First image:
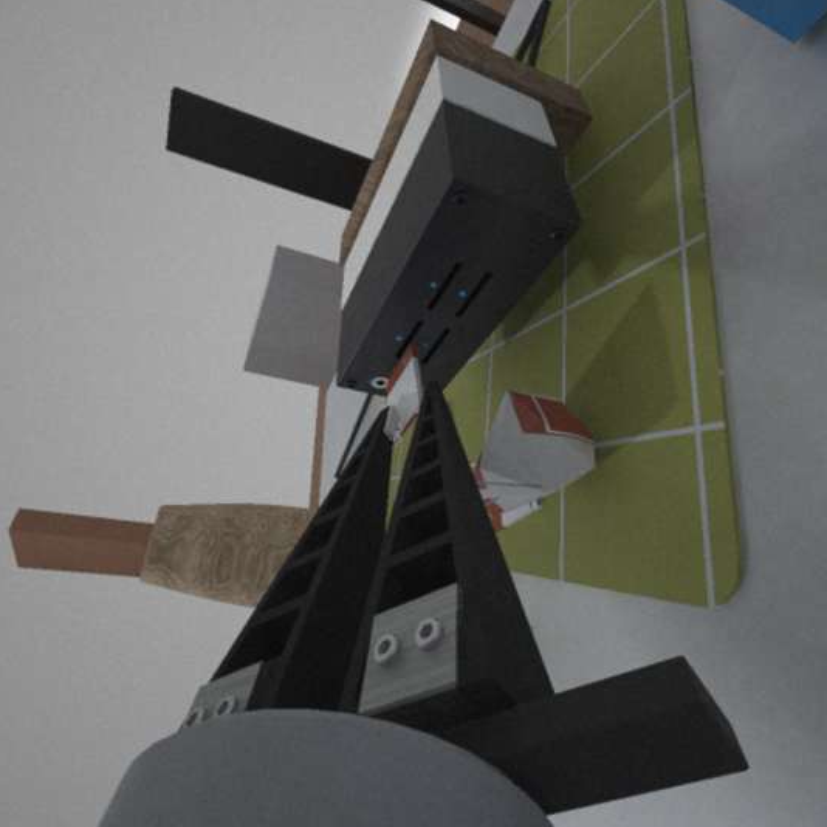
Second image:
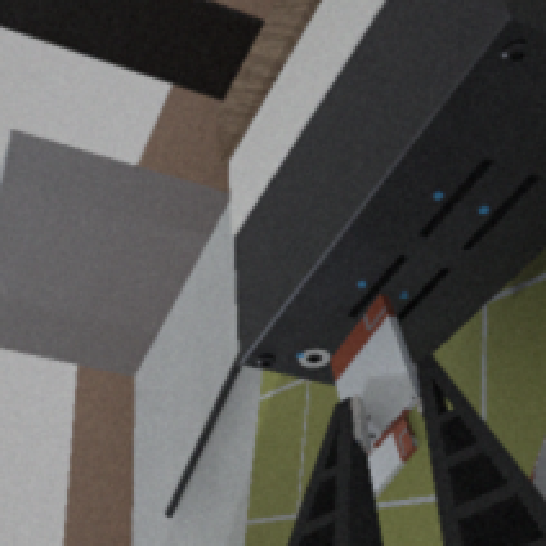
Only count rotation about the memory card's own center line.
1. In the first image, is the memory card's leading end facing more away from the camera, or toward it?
away
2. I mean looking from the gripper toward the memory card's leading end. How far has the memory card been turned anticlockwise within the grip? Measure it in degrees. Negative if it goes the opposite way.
30.3
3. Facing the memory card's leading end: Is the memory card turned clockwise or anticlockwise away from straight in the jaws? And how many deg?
clockwise, 30.3°
